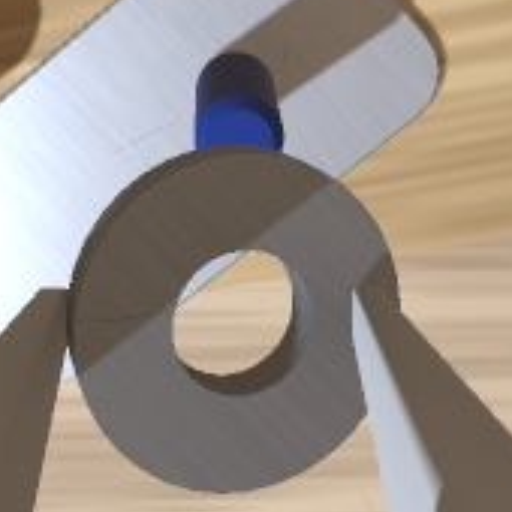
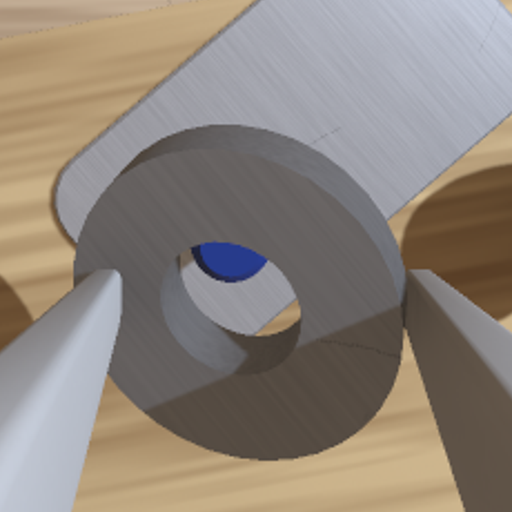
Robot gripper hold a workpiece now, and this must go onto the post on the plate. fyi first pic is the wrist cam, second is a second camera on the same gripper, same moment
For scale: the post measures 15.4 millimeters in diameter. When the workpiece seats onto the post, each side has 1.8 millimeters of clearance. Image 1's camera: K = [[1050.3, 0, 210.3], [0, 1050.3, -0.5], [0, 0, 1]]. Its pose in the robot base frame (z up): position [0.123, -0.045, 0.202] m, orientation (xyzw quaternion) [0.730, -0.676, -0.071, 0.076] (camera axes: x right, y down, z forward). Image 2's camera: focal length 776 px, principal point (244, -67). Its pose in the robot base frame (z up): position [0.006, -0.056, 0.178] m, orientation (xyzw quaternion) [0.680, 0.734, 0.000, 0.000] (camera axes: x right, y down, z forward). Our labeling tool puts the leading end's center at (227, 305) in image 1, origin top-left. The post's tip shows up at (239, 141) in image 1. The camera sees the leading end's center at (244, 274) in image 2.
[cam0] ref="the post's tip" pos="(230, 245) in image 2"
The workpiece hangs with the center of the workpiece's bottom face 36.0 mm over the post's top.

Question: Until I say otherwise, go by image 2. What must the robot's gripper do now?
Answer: Tilt the workpiece's tail end 15° right and 11° to the near side, pivoting on its leading end. Move the workpiece 2.3 mm left and 10.7 mm to the far side. Then guide it straight on.
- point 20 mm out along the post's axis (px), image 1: (243, 187)
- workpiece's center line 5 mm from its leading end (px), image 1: (237, 316)
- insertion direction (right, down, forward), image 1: [0.00, -0.21, 0.98]
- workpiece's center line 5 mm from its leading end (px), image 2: (234, 296)
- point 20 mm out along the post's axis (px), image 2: (228, 296)
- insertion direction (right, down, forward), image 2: [0.00, 0.00, 1.00]
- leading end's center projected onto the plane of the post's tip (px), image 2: (244, 188)
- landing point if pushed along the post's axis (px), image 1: (224, 201)
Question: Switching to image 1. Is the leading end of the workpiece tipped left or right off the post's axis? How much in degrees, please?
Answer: 16° left
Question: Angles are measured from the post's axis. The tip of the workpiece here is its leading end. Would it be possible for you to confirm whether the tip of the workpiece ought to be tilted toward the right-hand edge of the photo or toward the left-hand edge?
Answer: It ought to be tilted toward the right-hand edge.
